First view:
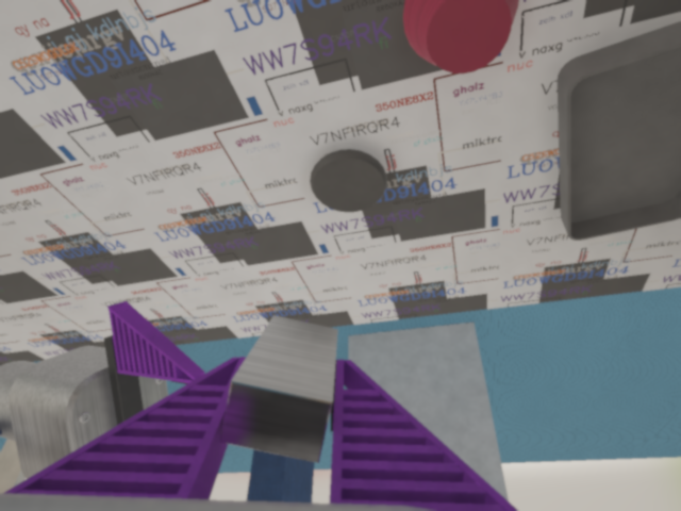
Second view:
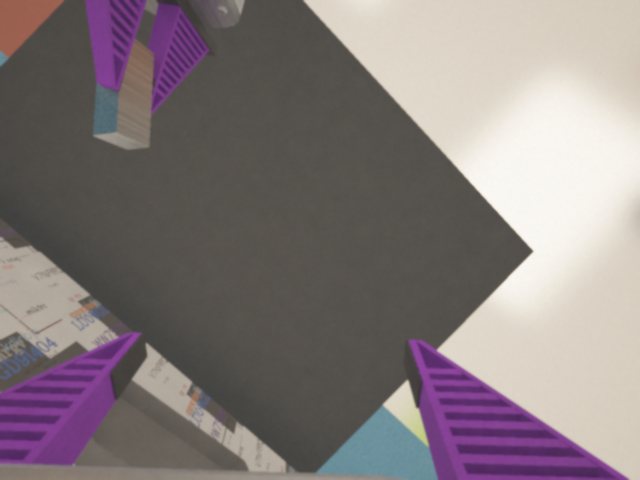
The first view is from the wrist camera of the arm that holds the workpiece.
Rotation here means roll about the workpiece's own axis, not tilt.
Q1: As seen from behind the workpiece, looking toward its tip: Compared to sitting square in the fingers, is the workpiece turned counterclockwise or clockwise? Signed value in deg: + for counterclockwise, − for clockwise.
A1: -10.9

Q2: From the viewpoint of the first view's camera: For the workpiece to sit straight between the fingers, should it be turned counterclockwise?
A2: Yes

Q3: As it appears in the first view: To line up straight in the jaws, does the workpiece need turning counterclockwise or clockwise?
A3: Counterclockwise
